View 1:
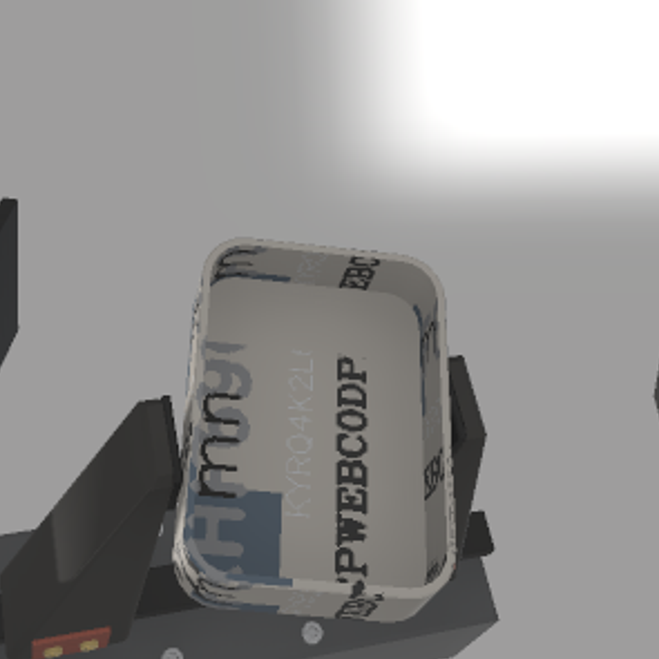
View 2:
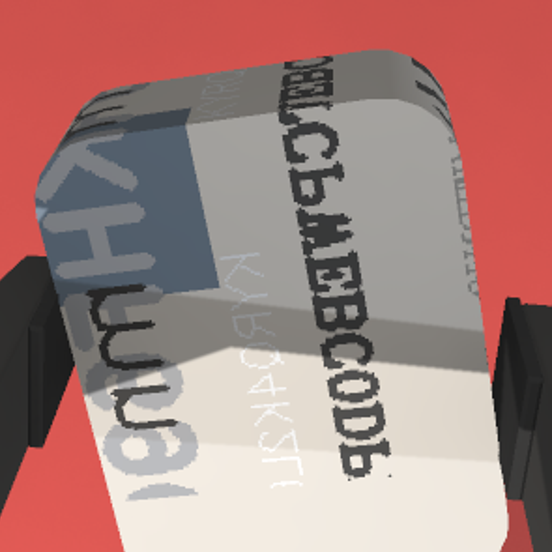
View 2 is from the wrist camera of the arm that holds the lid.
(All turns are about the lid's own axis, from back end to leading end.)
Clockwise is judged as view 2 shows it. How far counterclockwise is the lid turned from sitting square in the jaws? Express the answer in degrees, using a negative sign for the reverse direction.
+14
